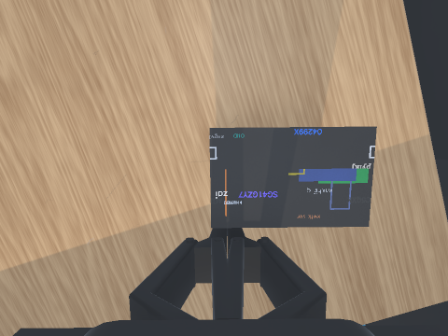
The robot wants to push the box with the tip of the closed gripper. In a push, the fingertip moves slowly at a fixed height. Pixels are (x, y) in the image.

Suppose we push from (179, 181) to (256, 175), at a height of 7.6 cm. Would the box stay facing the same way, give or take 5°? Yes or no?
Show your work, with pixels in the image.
In the image, it goes mostly right.
The center of mass is at (274, 168). Projected to the push's height, it's at (283, 173).
The push's line passes through the center of mass.
Pushing right, through the center of mass, slides it with almost no turn.
Answer: Yes
